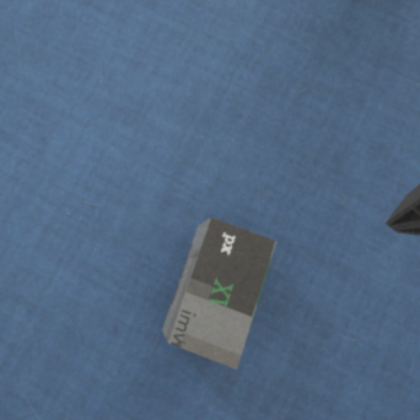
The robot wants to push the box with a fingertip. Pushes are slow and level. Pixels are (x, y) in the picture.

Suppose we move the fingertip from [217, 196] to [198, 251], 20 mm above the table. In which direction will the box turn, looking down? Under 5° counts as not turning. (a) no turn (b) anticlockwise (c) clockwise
b

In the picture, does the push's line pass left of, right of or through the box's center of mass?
Left of it

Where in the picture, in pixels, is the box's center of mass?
[215, 288]
